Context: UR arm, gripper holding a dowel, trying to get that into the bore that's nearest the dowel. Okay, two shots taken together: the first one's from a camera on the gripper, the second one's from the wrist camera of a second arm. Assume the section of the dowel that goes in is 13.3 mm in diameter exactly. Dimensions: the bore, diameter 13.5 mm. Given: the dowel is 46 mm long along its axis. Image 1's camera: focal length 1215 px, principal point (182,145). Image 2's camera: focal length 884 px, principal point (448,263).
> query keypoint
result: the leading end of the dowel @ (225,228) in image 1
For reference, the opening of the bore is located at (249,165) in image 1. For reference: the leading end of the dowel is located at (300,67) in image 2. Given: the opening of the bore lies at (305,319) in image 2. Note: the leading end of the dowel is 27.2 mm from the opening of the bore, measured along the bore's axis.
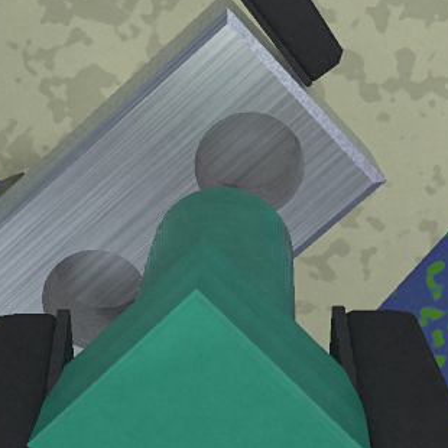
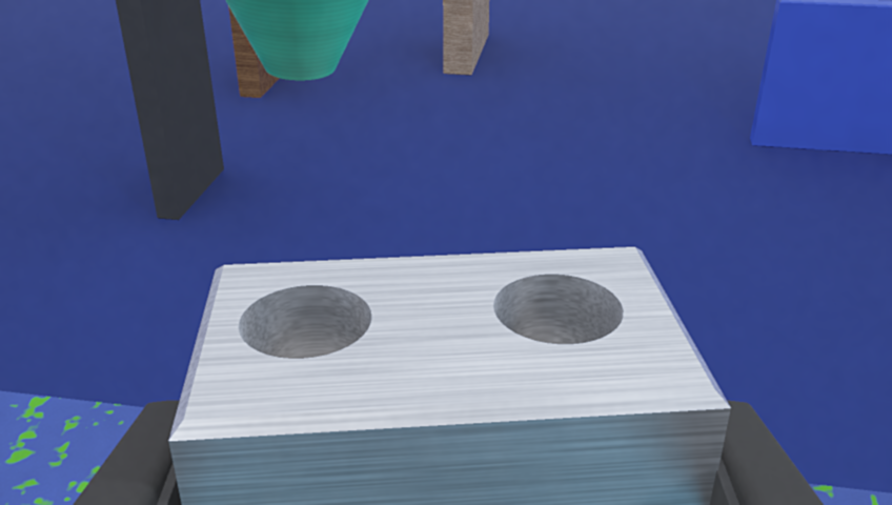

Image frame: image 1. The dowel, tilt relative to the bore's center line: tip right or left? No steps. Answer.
Right
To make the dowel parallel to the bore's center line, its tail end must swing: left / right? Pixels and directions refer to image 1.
Right
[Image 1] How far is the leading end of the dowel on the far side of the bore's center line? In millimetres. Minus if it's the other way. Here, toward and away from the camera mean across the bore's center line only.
-1.5
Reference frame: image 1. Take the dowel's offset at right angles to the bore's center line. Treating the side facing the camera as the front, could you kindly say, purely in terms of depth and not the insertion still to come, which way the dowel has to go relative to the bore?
Toward the back
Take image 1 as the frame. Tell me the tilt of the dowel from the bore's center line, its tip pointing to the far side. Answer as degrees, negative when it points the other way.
1
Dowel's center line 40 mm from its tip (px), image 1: (202,410)
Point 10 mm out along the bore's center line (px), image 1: (253,189)
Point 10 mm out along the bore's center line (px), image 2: (297,232)
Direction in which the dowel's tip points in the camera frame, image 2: [-0.05, 0.84, 0.54]
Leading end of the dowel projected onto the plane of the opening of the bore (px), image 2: (323,336)
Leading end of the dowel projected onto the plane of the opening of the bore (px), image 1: (220,157)
